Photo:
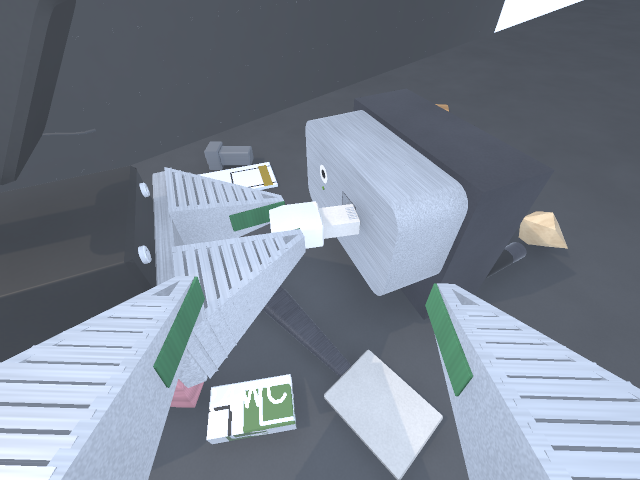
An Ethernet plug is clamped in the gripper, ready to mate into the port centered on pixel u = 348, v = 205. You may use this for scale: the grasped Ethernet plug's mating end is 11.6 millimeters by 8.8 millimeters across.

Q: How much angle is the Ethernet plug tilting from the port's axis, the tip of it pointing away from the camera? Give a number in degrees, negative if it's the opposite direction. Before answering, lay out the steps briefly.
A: If it were straight, the Ethernet plug would be seen about 67° from end-on
It's seen about 76° from end-on
Its back end leans 76 - 67 = 9° away from the camera, so its tip points towards the camera
Answer: -9
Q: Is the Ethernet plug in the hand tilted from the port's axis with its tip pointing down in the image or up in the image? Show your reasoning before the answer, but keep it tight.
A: Tip at (356, 218)
30 mm back along its center line: (283, 228)
If it were straight, that would be at (287, 239)
The difference has a component of 11.9 px up in the image
At about 2.55 px/mm, that's 11.9 / 2.55 = 4.7 mm
Its back end leans asin(4.7 / 30) = 9° that way, so its tip points down in the image
Answer: down
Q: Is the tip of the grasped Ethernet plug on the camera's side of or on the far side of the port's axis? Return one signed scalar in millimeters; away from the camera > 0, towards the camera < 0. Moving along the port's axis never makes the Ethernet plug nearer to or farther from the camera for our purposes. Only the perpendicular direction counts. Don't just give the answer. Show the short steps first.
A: Tip at (356, 218), port at (348, 205)
Gap along the axis ≈ 2.2 mm
Pushed straight in, it lands at (360, 217)
Its miss has a component of 8.8 px towards the camera
Scale that way ≈ 0.94 px/mm
Offset = 8.8 / 0.94 = 9.4 mm
Answer: -9.4
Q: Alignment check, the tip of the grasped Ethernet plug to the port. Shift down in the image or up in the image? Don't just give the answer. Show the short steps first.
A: Tip at (356, 218), port at (348, 205)
Gap along the axis ≈ 2.2 mm
Pushed straight in, it lands at (360, 217)
Its miss has a component of 14.5 px down in the image
Scale that way ≈ 2.35 px/mm
Offset = 14.5 / 2.35 = 6.2 mm
Answer: up
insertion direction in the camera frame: [0.92, -0.29, 0.25]
